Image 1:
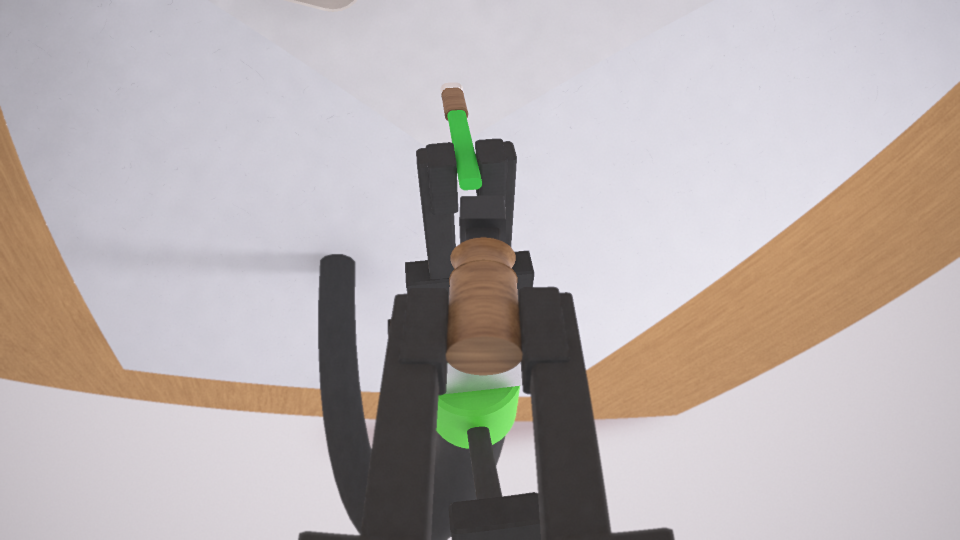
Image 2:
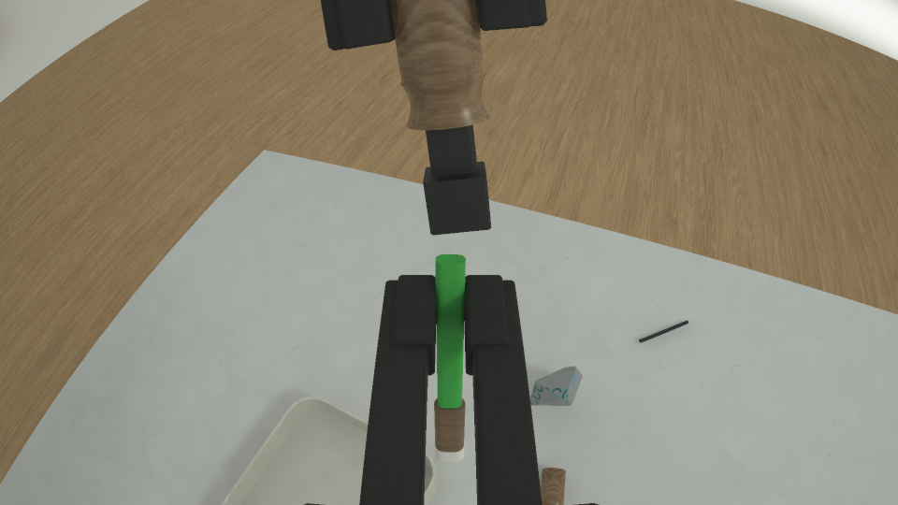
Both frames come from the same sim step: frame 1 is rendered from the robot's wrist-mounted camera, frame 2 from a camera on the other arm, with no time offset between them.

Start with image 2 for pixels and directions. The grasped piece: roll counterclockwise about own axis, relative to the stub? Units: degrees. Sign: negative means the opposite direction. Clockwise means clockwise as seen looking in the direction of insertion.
0

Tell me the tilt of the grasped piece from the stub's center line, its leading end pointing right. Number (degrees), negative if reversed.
7

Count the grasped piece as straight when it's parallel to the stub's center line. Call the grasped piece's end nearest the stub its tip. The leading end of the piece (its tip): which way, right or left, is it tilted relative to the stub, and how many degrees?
Right, 7°

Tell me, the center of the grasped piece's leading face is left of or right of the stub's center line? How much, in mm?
Right, 2.5 mm

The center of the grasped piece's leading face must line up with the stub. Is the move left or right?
Left

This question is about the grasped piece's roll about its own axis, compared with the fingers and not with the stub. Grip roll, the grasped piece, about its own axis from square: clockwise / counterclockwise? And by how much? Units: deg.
0 degrees

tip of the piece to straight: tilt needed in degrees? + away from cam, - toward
+2°

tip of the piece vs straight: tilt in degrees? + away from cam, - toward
-2°

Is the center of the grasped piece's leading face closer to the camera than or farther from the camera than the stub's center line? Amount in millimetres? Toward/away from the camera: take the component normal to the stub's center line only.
Closer, 2.6 mm

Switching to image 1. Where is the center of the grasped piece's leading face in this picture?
[482, 209]

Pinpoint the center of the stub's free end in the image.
[470, 184]

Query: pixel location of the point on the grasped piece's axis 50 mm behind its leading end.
[483, 317]

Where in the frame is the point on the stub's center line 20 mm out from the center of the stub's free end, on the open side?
[477, 218]

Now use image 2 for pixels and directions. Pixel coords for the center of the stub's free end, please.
[450, 259]

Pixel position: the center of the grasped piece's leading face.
[460, 222]

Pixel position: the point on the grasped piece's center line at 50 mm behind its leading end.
[435, 14]

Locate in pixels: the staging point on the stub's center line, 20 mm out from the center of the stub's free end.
[450, 188]

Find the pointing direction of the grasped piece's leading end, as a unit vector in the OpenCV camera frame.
[0.12, 0.88, 0.47]

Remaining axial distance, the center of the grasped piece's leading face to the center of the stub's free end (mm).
12.0 mm

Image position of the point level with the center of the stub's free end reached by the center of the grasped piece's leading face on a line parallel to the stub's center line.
[460, 264]

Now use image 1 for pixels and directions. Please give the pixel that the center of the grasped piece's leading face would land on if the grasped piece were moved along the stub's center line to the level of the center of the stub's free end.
[478, 189]

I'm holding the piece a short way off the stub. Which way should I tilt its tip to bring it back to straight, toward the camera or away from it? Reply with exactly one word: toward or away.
toward
